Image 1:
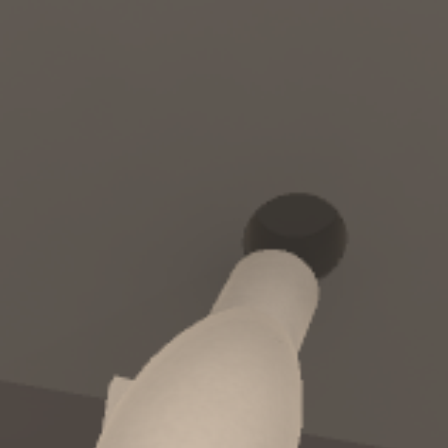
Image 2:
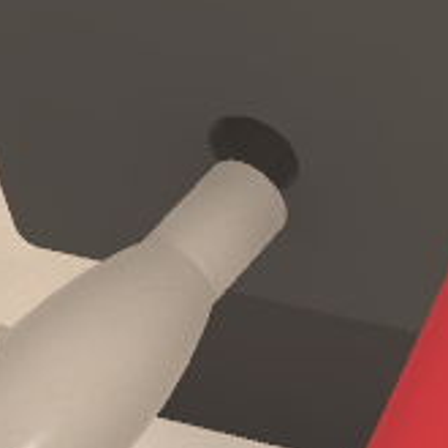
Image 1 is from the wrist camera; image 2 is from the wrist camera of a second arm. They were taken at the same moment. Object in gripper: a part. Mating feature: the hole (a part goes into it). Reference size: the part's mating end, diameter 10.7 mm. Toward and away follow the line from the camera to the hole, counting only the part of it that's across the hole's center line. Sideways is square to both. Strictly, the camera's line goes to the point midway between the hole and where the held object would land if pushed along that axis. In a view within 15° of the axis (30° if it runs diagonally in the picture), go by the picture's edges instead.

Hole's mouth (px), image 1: [294, 241]
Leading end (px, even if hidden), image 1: [273, 290]
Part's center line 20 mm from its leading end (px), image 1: [233, 375]
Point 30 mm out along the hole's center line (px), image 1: [284, 385]
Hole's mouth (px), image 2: [253, 153]
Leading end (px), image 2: [250, 194]
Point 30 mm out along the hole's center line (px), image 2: [133, 338]
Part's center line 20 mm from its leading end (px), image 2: [147, 305]
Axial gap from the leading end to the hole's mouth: 1 mm
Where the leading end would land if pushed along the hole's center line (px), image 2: [254, 188]
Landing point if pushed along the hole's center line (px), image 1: [273, 286]

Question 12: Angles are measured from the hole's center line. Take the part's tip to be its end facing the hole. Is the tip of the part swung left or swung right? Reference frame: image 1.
It's swung right.

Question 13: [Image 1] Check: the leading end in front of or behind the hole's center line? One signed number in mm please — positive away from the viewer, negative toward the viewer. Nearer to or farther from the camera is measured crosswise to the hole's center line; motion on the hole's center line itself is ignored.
6

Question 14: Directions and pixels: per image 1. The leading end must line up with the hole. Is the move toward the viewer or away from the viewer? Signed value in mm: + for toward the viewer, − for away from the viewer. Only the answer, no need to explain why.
6
